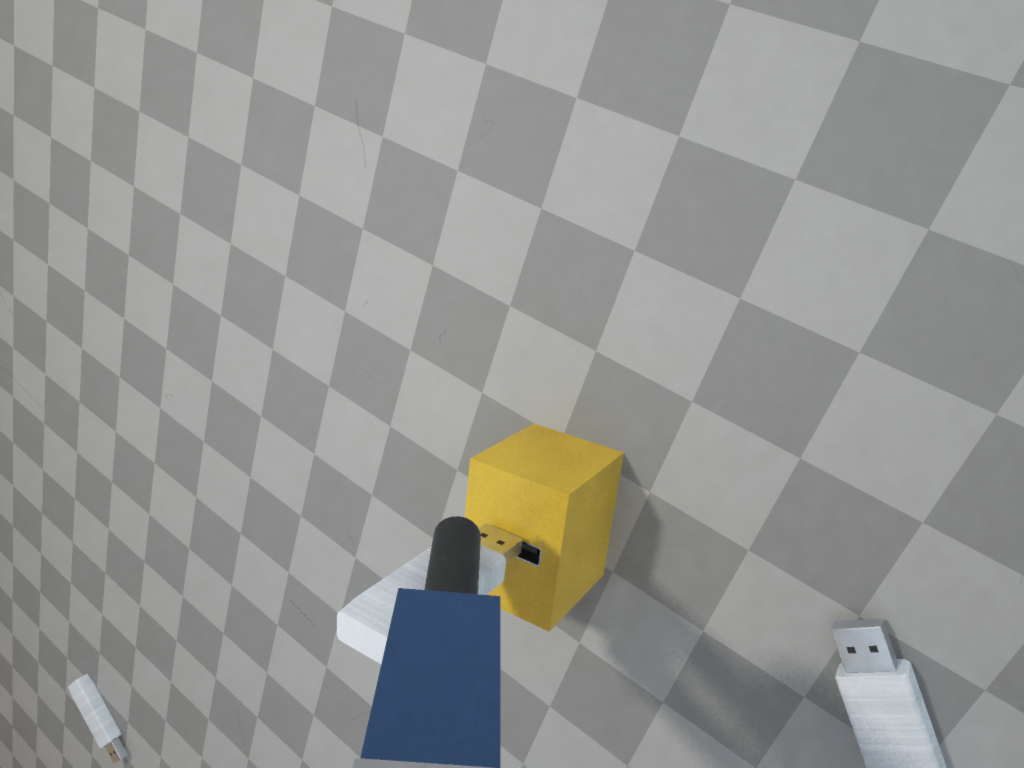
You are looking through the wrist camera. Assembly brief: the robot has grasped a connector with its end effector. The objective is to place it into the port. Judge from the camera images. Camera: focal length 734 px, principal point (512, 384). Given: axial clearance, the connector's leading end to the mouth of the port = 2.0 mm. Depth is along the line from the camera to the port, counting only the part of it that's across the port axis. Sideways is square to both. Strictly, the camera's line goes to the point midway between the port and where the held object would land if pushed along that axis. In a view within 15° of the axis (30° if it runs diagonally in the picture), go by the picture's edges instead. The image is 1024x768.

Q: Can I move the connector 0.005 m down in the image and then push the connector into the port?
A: Yes. It's already straight, so go ahead.
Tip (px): (503, 537)
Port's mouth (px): (519, 549)
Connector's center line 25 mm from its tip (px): (446, 579)
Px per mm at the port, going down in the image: 3.8
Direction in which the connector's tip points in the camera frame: [0.53, -0.23, 0.82]
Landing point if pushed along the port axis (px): (507, 534)
